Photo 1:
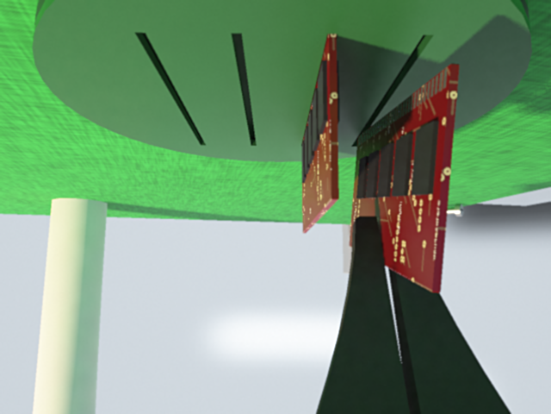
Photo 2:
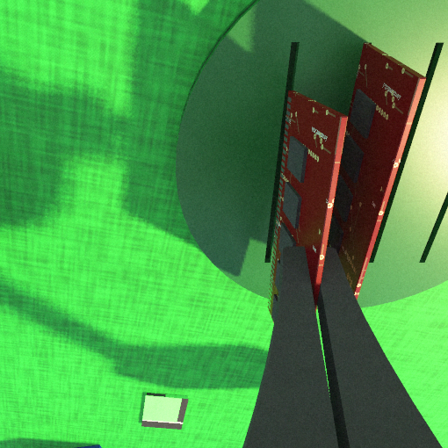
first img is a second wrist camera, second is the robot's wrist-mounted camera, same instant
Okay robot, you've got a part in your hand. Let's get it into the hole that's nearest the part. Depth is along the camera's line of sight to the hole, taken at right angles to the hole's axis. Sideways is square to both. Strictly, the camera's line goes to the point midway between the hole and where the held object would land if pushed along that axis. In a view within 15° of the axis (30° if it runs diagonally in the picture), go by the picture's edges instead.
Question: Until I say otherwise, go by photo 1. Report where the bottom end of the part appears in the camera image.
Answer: (390, 112)
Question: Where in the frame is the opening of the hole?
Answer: (379, 108)
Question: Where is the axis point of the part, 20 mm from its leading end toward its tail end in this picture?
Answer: (385, 183)
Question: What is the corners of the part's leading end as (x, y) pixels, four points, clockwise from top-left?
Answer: (358, 135), (446, 66), (455, 66), (363, 135)
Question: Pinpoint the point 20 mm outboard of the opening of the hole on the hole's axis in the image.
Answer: (381, 170)
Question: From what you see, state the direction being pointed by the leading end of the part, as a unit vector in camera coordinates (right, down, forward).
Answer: [0.08, -1.00, -0.01]
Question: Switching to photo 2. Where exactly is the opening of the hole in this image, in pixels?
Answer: (279, 170)
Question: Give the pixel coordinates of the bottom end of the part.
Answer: (278, 212)
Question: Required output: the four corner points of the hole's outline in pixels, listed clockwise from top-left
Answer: (290, 46), (298, 46), (270, 260), (264, 260)
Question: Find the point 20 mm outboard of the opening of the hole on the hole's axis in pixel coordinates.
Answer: (289, 201)
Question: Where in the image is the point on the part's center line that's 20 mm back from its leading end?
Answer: (295, 238)
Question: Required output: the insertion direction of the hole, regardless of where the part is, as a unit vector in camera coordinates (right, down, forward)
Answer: [-0.01, -0.58, 0.81]
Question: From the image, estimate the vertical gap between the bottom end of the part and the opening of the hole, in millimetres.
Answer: 6
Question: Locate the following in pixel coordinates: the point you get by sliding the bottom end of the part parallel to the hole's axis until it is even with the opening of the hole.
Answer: (276, 202)
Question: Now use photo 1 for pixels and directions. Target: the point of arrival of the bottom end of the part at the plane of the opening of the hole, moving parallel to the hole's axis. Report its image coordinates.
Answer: (389, 90)
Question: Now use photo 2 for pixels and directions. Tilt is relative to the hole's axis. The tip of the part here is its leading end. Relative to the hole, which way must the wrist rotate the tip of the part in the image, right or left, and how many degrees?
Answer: Right, 7 degrees
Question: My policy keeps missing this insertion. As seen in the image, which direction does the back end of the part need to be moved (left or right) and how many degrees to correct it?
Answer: Left, 7 degrees
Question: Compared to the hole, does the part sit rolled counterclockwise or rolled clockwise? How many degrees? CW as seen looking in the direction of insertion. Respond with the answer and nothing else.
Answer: 0 degrees
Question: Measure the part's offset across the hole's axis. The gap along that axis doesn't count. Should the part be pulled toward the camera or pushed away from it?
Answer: pulled
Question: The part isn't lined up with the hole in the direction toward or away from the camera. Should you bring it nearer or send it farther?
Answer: Nearer
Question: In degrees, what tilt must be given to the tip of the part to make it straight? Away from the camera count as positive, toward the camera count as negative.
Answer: -7°
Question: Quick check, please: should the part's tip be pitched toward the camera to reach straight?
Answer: Yes
